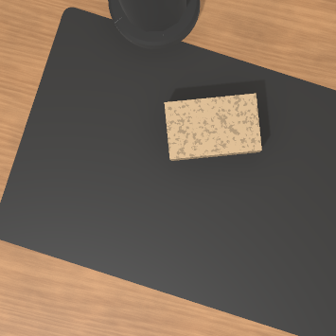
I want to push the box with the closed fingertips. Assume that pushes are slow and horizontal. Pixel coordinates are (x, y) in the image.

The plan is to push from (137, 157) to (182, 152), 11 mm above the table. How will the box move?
It slides, and turns counterclockwise by about 10° (seen from above).
